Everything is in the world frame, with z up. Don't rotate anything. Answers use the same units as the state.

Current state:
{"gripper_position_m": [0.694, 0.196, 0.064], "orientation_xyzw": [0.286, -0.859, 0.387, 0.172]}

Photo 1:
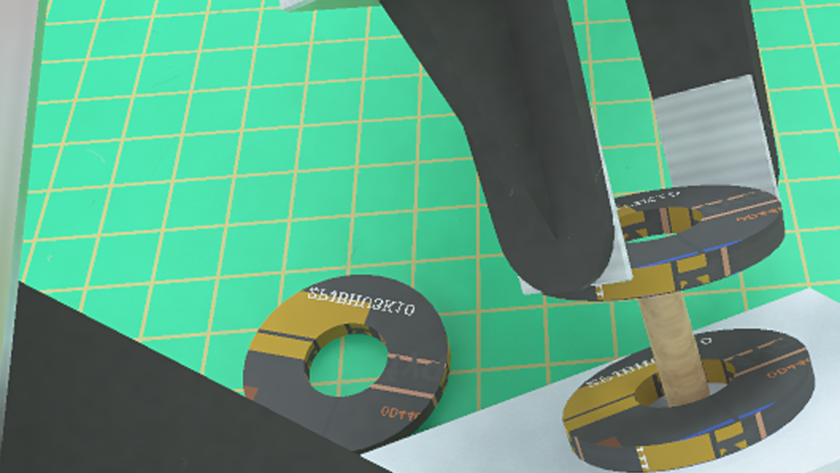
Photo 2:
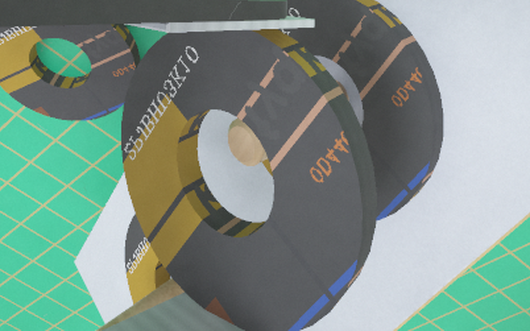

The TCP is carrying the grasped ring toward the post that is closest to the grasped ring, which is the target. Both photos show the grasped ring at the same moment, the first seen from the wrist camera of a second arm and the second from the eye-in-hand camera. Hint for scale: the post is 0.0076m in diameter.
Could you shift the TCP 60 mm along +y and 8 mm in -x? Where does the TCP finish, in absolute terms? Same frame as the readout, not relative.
[0.686, 0.256, 0.064]
